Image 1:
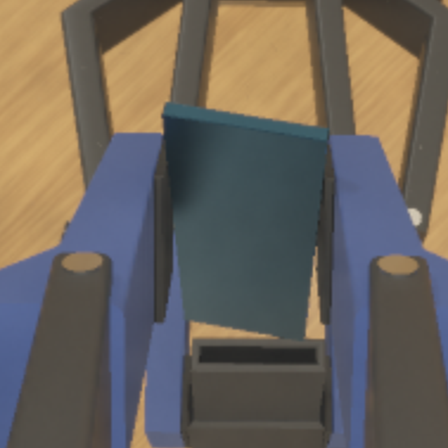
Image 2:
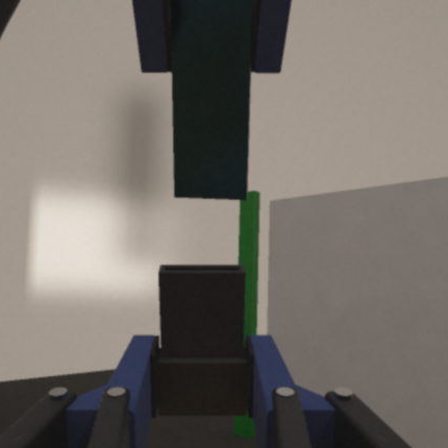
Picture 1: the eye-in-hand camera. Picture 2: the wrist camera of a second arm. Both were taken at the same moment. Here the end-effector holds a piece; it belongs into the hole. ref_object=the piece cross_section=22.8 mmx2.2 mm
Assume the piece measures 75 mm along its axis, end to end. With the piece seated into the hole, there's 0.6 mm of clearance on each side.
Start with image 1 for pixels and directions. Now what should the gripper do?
Roll the piece 10° counterclockwise, as seen from its back end. Shift the piece 2.7 mm right and 2.7 mm away from the camera. Then guide it straight in.

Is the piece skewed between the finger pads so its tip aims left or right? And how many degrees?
0°

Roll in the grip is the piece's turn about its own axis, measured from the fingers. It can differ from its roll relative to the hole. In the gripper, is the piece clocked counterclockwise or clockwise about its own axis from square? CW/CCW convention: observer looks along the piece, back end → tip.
Clockwise
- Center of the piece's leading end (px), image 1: [245, 325]
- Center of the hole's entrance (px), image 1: [258, 354]
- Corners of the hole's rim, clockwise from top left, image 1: [200, 345], [316, 346], [317, 362], [199, 361]
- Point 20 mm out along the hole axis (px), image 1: [259, 316]
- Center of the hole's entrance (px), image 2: [202, 267]
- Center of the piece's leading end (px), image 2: [210, 198]
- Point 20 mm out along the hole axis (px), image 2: [201, 207]
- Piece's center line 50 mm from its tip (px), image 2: [211, 22]
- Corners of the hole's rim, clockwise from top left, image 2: [165, 266], [239, 266], [239, 269], [164, 269]
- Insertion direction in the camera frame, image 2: [0.00, 0.94, 0.33]
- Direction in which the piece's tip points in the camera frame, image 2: [0.00, 0.95, 0.32]
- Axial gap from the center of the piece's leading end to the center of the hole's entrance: 22.2 mm
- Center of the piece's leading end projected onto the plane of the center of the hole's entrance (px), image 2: [210, 265]
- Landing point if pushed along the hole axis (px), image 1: [244, 367]

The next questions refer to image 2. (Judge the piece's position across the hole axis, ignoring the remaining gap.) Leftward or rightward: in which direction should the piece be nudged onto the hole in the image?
Leftward

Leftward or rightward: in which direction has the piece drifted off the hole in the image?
Rightward
